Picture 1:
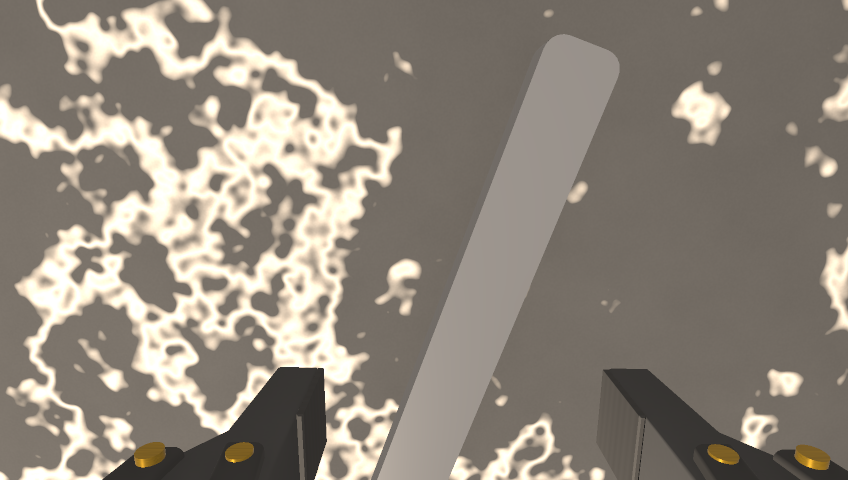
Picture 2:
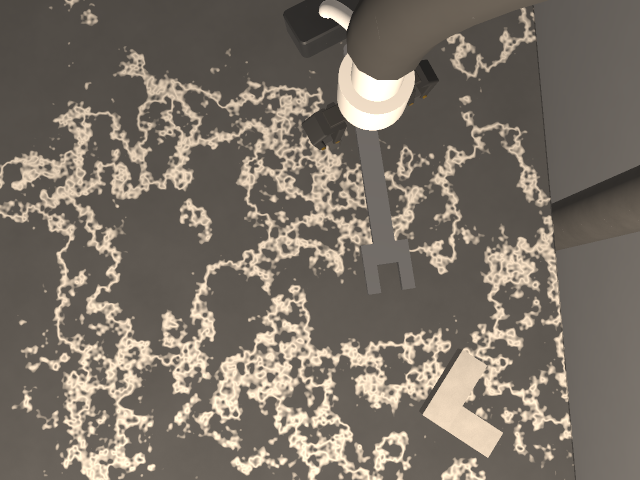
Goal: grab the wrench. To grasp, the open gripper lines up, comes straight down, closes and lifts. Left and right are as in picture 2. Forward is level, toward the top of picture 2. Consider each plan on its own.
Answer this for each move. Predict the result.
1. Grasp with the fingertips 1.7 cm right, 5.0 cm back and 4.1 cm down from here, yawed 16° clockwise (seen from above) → It's held firmly, and lifts cleanly.
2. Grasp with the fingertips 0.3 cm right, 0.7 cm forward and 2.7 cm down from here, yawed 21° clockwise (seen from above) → The fingers miss it, and close on air.
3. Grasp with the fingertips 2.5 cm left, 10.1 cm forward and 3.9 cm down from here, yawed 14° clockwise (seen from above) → It slips out as the fingers close.
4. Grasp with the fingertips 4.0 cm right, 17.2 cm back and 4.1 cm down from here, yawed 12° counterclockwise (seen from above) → It swings in the fingers, since they grip too far from its center of mass.
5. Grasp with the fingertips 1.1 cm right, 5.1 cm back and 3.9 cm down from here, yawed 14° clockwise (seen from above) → It's held firmly, and lifts cleanly.
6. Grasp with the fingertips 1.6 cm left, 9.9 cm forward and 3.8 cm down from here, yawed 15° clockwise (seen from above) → It swings in the fingers, since they grip too far from its center of mass.
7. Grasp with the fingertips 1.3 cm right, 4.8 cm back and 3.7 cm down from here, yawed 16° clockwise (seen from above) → It's held firmly, and lifts cleanly.
